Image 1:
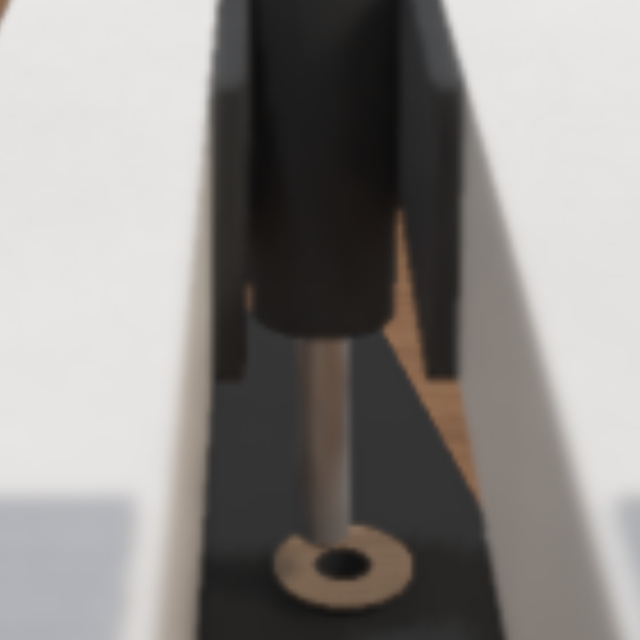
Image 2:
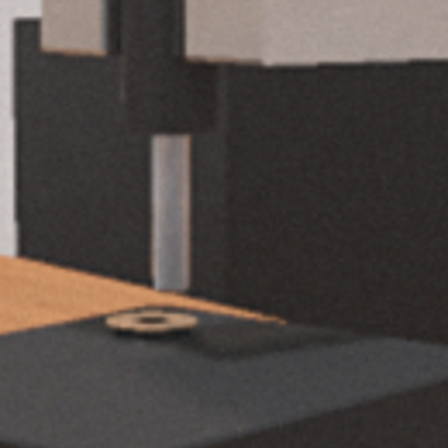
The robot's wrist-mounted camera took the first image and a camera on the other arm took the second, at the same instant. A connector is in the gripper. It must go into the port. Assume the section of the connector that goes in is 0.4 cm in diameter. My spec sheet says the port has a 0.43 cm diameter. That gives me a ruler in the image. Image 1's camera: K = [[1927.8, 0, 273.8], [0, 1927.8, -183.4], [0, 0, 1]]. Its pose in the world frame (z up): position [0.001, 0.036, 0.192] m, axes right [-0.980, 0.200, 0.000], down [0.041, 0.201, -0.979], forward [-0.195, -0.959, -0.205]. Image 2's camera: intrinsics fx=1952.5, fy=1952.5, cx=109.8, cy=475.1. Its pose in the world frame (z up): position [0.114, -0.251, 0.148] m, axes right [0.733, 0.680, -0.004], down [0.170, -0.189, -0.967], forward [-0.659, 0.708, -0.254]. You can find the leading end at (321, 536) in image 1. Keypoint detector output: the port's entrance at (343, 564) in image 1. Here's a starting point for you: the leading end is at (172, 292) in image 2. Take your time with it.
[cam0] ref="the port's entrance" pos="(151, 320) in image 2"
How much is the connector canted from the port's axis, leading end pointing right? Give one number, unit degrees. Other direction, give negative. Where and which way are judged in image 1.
0
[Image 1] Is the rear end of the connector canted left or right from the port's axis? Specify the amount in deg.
0°
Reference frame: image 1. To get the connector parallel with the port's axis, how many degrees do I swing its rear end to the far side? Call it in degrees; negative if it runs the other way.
-1
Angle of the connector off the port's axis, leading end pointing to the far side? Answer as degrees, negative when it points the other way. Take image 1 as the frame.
-1
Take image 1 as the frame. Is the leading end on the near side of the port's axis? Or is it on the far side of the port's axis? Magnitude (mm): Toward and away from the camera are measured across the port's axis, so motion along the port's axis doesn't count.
near side, 2 mm
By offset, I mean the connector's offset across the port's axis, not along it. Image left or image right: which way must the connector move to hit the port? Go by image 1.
Image right
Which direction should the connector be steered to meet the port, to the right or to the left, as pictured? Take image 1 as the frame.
It should be steered to the right.
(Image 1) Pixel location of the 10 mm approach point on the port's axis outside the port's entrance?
(344, 441)
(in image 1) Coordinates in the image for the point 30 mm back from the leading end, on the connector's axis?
(324, 147)
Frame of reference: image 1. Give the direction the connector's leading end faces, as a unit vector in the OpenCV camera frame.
[0.00, 0.98, 0.19]
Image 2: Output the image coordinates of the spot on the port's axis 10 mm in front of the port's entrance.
(151, 231)
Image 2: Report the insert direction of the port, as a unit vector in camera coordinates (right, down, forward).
[0.00, 0.97, 0.25]
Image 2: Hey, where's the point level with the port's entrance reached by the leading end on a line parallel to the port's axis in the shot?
(172, 321)
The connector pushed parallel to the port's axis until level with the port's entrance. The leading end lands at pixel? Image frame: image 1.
(321, 577)
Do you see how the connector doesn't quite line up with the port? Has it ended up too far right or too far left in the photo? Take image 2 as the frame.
It's ended up too far right.
